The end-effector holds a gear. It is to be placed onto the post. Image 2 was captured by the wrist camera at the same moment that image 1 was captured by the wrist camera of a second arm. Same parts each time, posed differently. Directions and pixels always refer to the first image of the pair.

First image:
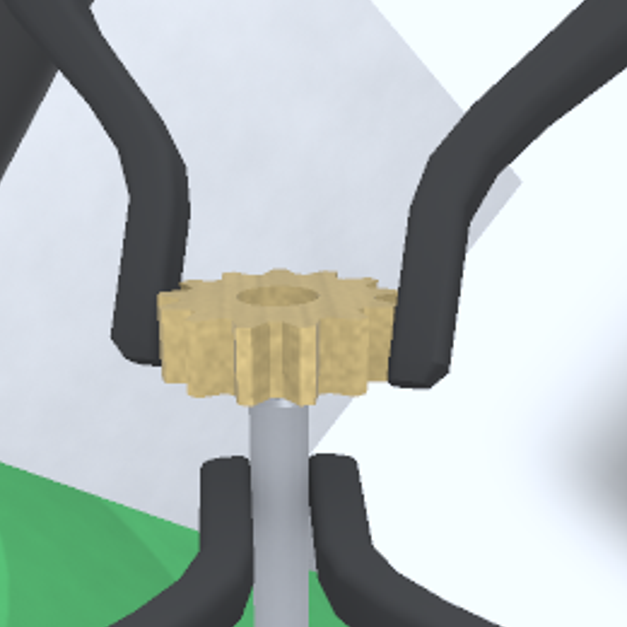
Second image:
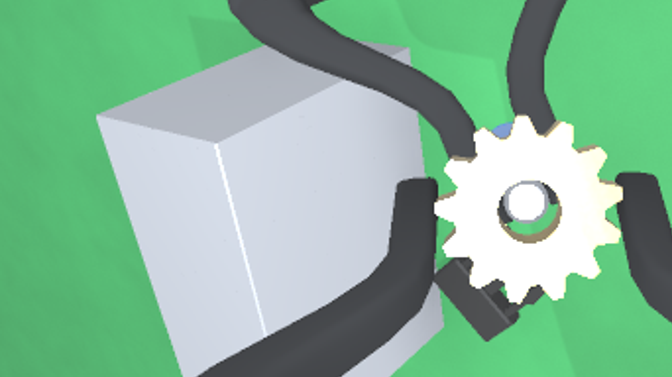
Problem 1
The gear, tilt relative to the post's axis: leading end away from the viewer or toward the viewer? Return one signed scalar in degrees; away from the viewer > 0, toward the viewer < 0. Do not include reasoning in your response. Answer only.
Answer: 0.0
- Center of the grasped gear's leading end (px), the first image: (278, 367)
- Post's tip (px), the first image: (278, 391)

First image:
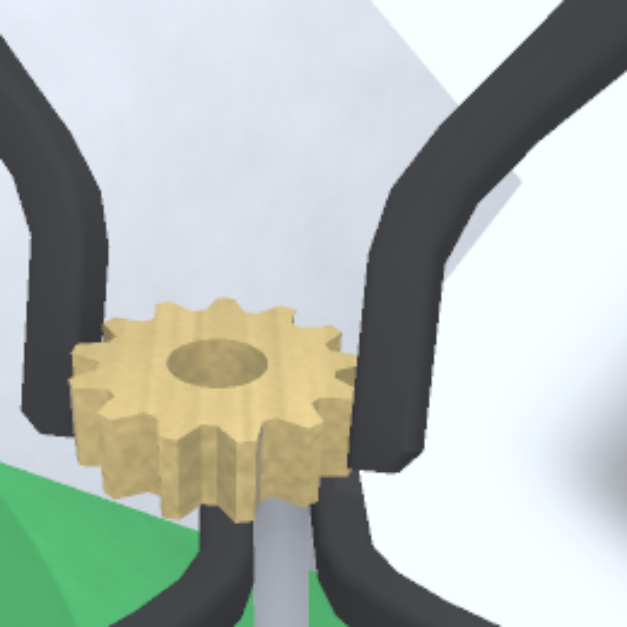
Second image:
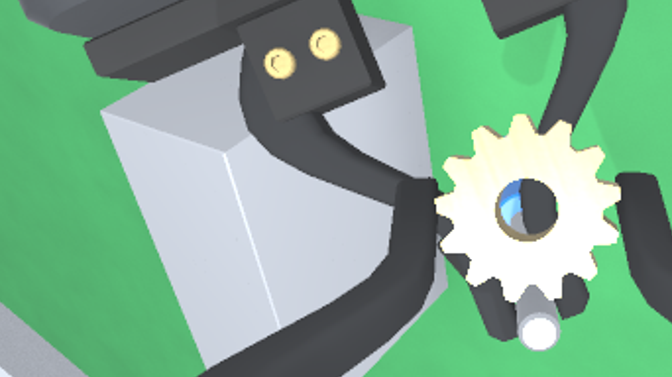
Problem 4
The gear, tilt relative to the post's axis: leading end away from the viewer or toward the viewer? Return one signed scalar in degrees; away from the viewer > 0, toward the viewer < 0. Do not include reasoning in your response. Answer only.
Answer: 11.4
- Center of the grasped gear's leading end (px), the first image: (217, 438)
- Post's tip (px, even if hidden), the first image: (278, 391)
